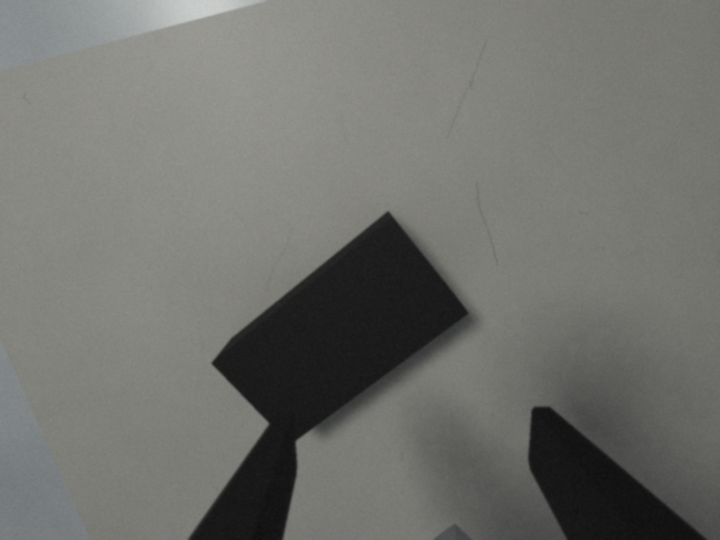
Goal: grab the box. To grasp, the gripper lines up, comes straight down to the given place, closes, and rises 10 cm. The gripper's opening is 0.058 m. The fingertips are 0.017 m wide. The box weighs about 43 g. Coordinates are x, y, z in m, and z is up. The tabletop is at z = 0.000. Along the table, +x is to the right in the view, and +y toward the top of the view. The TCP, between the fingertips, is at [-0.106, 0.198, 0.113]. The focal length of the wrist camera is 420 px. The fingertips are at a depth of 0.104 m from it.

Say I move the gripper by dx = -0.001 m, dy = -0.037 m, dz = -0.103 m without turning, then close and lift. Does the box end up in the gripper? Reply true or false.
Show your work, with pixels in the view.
Open fingertips: [328, 377] and [442, 375]
Their height above the table: 0.010 m
Way in: a finger hits the box at [325, 411].
Answer: false

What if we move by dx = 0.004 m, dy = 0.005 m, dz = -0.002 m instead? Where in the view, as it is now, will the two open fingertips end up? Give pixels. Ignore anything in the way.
[313, 416] and [544, 411]

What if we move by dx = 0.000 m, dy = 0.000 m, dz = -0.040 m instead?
[314, 367] and [484, 363]
